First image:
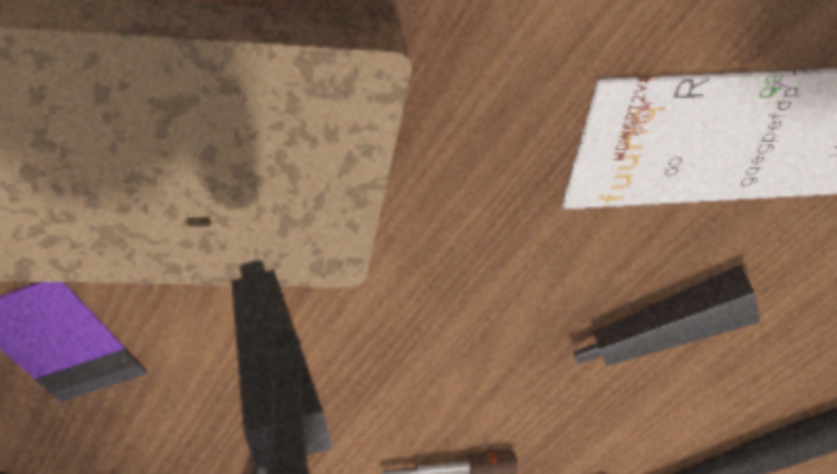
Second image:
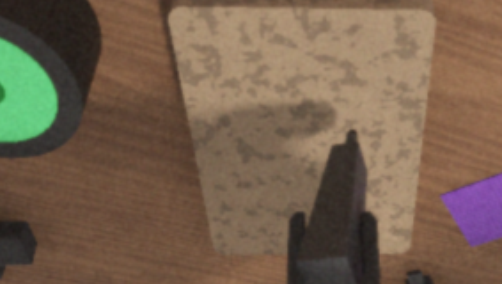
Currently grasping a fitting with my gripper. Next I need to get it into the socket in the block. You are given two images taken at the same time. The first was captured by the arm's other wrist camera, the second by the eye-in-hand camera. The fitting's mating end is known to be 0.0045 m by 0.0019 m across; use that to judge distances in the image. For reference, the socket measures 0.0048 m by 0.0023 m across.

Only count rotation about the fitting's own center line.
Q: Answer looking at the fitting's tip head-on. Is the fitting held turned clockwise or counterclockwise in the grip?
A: clockwise

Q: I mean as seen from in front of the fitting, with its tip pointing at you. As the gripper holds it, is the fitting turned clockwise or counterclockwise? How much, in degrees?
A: 15° clockwise
